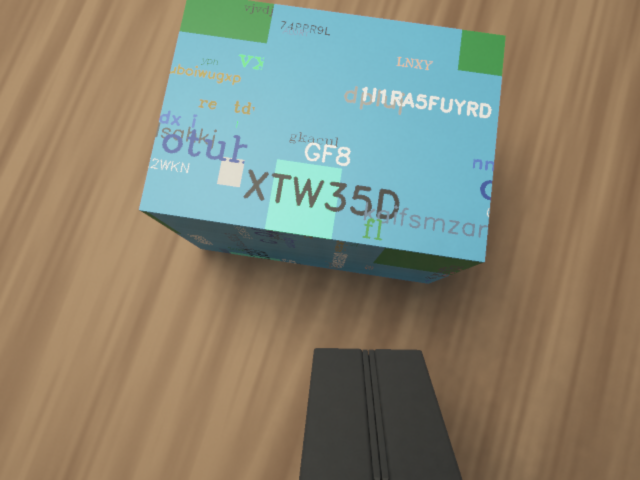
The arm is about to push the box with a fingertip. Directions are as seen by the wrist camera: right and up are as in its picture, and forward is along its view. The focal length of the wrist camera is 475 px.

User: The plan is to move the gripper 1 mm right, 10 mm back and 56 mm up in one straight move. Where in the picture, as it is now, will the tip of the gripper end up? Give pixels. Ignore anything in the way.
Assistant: [376, 113]

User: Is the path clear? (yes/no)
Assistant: no
